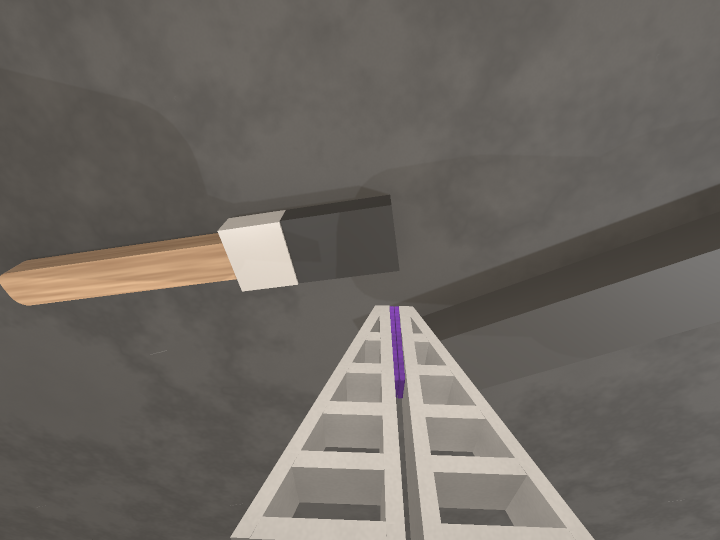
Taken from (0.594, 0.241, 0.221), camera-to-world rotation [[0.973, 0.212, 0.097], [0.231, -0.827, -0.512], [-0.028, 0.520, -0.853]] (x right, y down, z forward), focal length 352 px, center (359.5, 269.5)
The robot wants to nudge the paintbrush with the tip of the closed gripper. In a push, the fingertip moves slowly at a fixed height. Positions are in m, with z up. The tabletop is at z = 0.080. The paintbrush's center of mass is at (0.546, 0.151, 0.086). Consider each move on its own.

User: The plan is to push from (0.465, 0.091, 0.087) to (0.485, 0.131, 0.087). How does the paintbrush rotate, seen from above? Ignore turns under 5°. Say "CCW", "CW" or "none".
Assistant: CW

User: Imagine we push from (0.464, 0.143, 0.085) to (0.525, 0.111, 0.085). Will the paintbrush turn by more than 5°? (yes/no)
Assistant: yes

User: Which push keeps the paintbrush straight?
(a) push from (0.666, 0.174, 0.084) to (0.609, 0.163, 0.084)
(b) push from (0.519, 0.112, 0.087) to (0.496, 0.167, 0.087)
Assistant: (a)

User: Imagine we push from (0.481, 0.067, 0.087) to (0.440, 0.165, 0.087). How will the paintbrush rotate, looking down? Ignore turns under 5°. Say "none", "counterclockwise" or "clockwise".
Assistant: clockwise

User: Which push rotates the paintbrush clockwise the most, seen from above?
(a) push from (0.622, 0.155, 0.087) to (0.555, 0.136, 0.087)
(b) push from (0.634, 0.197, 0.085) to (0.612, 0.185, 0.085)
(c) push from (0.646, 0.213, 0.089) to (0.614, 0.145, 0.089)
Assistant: (c)

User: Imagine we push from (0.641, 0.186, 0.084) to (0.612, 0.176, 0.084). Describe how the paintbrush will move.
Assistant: It slides along with almost no turn.
